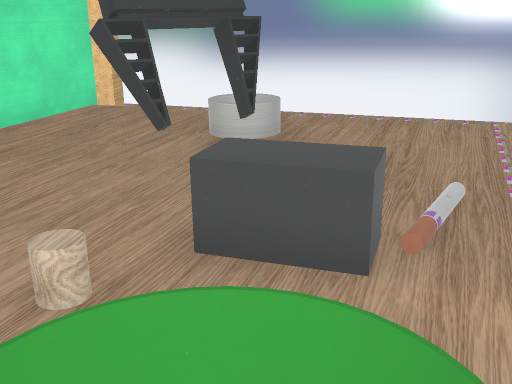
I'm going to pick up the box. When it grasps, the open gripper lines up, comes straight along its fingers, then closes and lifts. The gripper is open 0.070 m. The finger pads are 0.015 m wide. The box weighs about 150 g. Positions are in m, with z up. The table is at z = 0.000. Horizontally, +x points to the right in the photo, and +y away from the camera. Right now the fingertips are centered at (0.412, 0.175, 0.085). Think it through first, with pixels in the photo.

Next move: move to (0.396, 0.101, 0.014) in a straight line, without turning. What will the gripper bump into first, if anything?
Path of the gripper's tip: (207, 121) to (179, 244)
Height above the table: 0.085 m to 0.014 m
After 0.022 m, a finger hits the box at (241, 138).
Answer: The box
